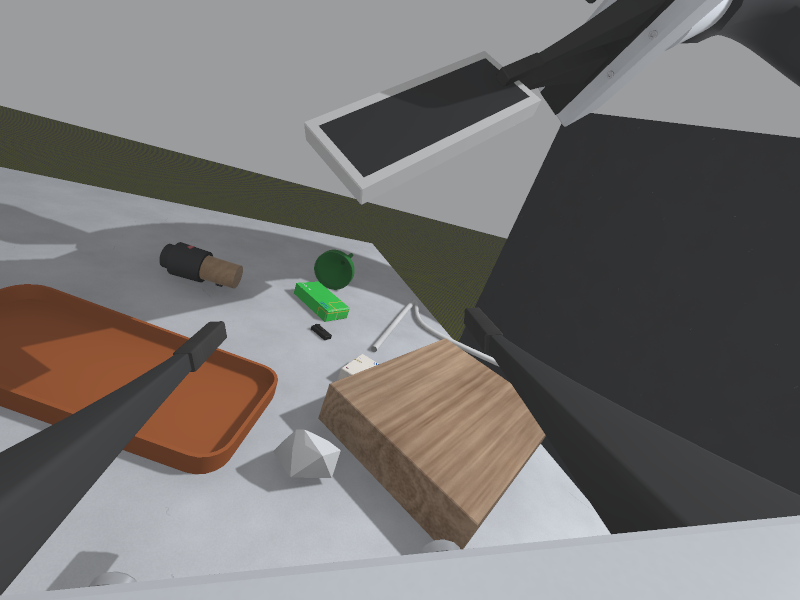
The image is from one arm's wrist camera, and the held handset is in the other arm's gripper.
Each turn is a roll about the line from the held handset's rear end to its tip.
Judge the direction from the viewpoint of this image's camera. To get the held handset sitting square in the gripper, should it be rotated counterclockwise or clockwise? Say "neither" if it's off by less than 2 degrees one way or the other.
clockwise

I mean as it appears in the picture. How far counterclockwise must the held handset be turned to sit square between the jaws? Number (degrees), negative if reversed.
-15

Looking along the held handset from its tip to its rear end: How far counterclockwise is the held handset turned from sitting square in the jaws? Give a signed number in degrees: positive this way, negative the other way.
+15
